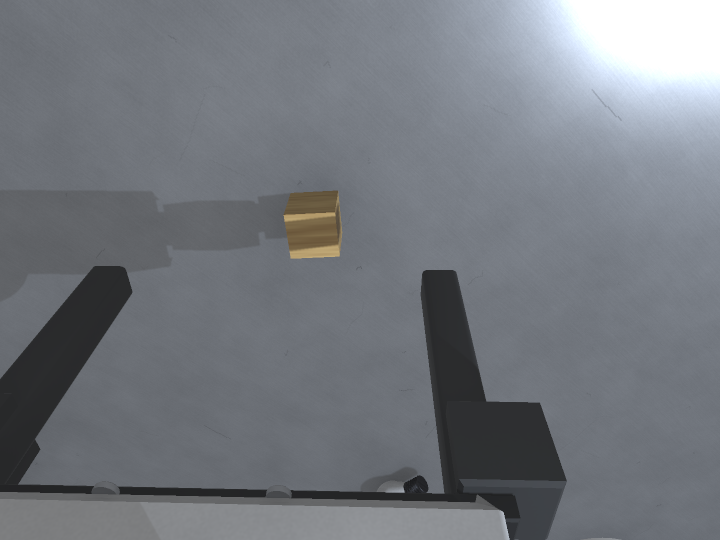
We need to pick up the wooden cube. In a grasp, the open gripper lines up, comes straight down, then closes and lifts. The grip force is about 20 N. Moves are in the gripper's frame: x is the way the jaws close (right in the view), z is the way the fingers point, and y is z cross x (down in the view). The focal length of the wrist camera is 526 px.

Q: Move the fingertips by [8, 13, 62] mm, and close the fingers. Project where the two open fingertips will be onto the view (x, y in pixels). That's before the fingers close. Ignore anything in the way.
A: [205, 229] and [427, 231]

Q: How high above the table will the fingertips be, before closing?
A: 9 mm

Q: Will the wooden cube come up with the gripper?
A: Yes

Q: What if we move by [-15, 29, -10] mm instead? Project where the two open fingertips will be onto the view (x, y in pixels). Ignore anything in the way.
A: [98, 357] and [376, 362]

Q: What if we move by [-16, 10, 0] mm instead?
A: [93, 301] and [375, 305]
